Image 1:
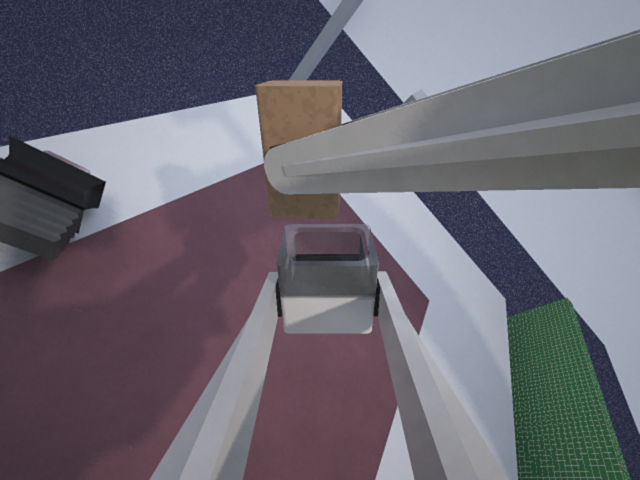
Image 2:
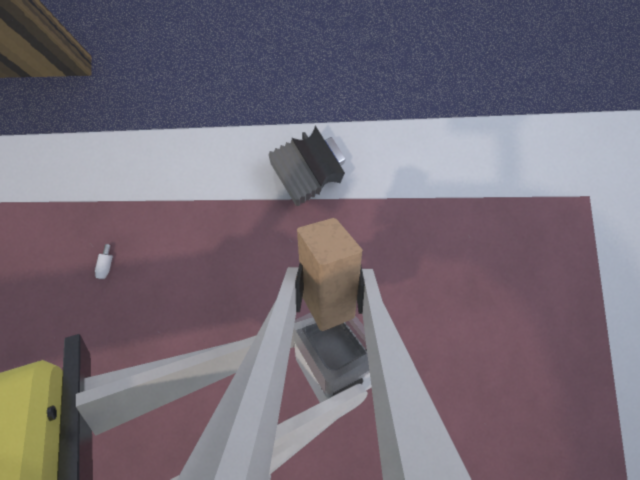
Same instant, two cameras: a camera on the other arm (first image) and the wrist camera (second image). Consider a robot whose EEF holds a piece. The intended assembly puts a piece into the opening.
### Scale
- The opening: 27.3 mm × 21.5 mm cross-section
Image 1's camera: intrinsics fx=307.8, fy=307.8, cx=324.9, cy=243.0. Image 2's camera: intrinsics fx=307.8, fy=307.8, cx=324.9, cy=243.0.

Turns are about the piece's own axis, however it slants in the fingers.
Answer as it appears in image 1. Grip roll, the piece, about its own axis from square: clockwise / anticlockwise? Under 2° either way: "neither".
anticlockwise
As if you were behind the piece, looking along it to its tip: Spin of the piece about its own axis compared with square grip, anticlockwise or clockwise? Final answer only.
anticlockwise
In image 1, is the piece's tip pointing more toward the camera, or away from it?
away
